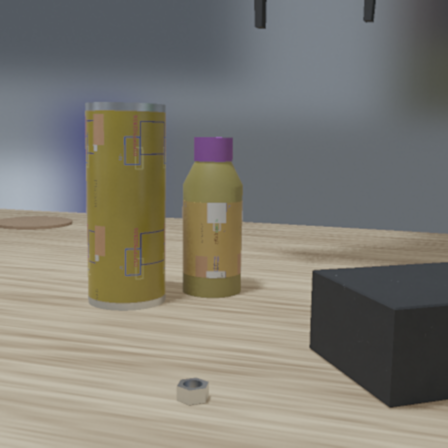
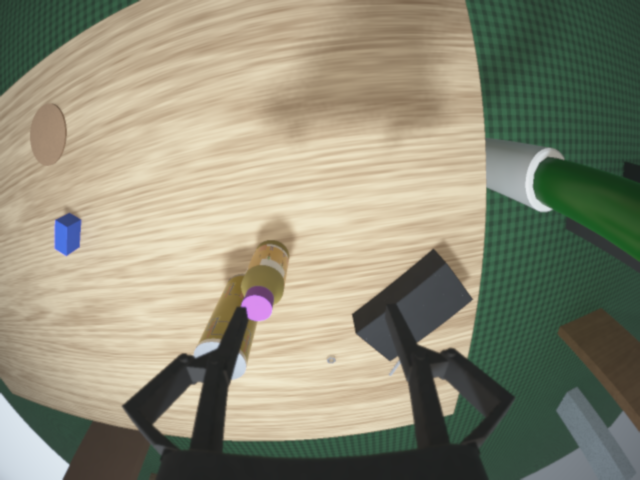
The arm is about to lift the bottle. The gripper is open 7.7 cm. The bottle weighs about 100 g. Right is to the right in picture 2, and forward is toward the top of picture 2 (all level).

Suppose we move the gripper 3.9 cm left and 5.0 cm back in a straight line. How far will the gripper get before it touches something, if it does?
All the way
